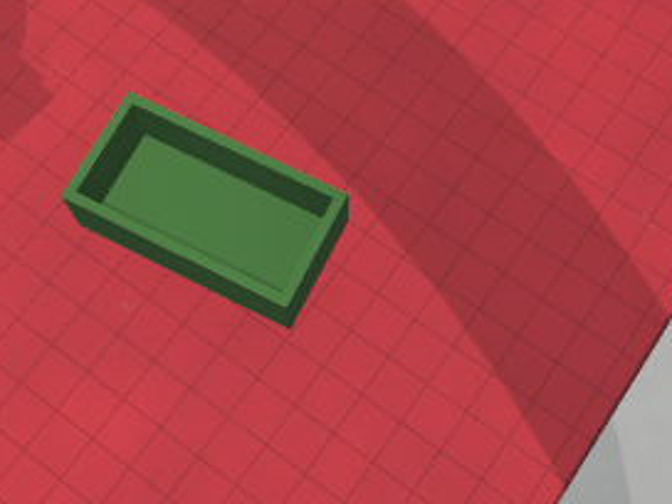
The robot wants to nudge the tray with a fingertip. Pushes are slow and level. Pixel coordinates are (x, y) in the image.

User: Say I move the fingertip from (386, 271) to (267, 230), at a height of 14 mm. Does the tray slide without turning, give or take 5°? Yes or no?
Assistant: Yes
